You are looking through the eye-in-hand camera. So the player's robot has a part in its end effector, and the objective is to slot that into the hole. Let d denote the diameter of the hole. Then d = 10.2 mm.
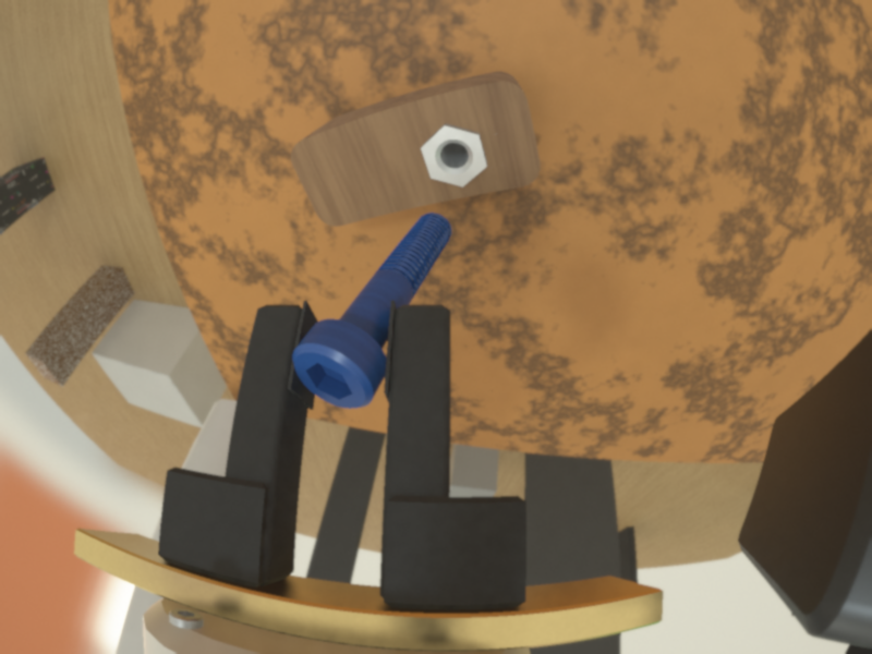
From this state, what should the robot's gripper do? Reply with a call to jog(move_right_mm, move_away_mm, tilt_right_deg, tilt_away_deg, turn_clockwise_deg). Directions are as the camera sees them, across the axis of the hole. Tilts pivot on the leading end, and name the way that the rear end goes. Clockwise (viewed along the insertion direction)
jog(-0.1, -6.0, 11, -1, 0)
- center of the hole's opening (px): [454, 157]
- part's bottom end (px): [434, 228]
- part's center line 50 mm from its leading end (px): [343, 359]
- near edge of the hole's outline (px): [457, 144]
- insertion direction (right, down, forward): [0.14, -0.70, 0.70]
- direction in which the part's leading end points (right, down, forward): [0.33, -0.65, 0.68]
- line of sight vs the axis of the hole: 19°
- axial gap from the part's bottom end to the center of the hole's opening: 44 mm
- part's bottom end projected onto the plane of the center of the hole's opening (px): [450, 171]
